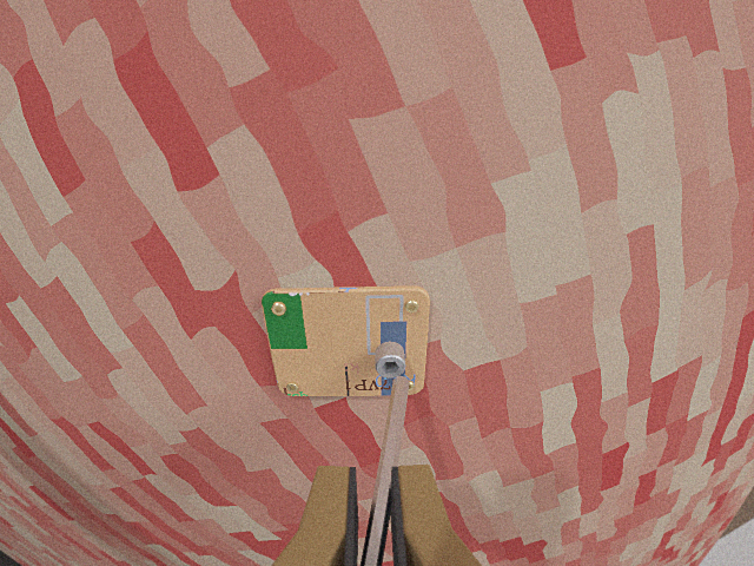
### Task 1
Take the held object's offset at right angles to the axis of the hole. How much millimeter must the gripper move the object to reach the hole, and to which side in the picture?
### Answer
3.0 mm to the left
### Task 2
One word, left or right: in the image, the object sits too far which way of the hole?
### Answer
right
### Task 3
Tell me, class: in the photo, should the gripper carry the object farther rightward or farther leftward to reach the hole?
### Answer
It should carry it farther leftward.
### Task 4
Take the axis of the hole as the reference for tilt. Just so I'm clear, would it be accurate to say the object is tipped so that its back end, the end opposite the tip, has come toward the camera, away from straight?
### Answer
No
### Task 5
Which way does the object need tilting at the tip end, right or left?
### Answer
Left
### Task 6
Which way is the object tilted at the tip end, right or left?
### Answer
Right
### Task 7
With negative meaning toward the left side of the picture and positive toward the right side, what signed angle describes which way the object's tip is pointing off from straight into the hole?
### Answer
+11°
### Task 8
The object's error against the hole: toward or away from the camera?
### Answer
Away
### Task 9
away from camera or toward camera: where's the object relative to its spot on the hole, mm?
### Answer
away from camera, 3.6 mm
